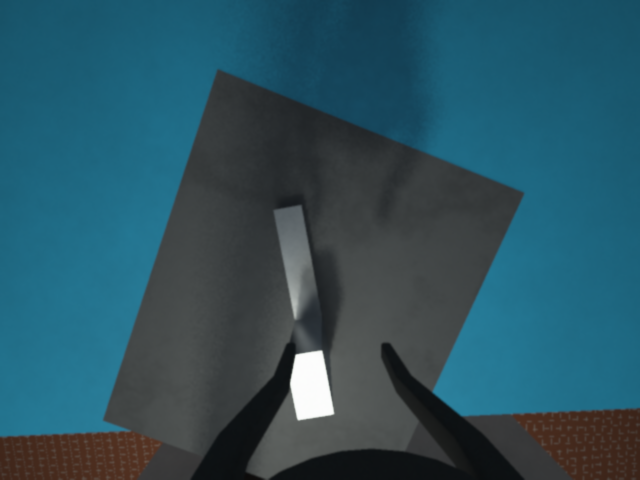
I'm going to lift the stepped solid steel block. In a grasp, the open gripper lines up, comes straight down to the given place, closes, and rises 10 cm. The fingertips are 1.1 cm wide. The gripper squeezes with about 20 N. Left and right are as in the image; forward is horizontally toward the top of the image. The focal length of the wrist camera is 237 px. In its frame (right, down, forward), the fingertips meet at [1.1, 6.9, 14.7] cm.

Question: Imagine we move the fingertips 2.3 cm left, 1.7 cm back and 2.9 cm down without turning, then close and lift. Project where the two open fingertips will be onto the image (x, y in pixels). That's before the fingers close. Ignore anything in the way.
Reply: [269, 350] and [340, 350]

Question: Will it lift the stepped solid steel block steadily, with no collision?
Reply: Yes

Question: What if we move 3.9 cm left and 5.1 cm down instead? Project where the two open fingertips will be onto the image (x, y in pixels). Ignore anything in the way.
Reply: [256, 316] and [319, 316]

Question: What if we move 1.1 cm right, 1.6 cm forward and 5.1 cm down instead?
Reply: [315, 298] and [379, 298]
